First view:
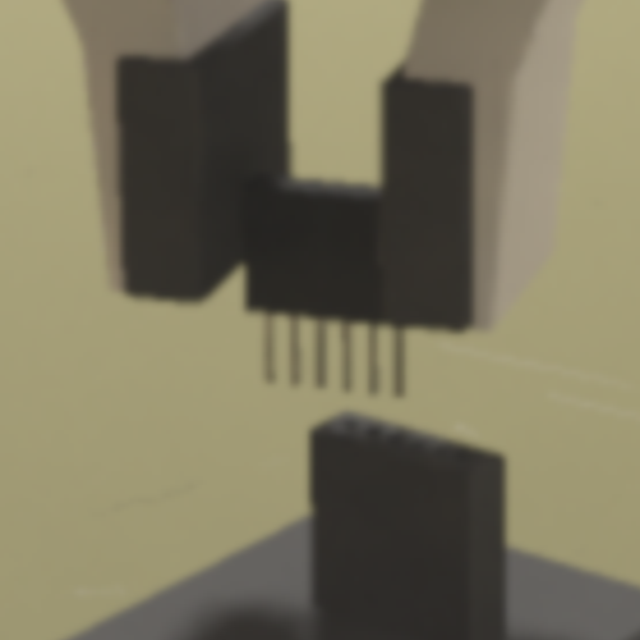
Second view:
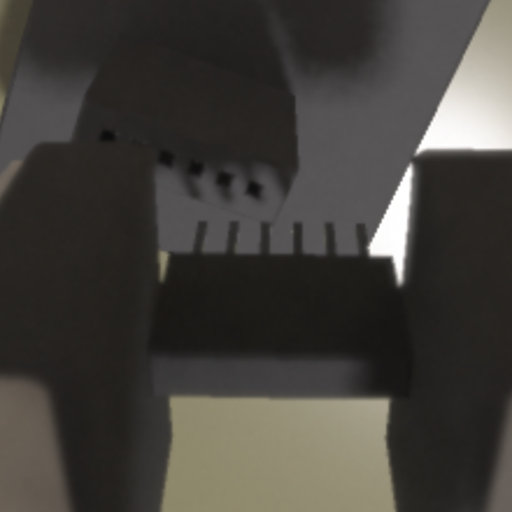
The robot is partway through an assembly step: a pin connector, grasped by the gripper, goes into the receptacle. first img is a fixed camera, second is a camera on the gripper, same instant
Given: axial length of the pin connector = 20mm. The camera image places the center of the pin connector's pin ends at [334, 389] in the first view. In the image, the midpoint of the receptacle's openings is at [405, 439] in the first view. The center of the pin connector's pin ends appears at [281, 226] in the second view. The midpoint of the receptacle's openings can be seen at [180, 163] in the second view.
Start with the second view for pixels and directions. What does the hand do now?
Twist the pin connector 21° clockwise, as seen from its rear end. Shift the pin connector 8.6 mm left and 3.5 mm to the near side. Then slide it straight in.
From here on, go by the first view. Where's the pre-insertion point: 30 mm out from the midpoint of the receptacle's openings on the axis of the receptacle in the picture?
[401, 125]
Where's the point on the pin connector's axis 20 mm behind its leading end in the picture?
[332, 186]
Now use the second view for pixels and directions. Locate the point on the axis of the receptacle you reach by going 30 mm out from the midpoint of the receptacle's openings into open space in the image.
[127, 406]
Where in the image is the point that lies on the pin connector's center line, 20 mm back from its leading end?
[279, 379]
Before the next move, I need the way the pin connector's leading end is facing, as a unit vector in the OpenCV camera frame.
[-0.02, -0.44, 0.90]
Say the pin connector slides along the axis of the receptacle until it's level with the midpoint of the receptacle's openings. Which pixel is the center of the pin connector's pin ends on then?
[281, 212]
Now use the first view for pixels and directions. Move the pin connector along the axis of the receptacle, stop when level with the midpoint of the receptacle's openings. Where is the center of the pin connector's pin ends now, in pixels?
[335, 413]
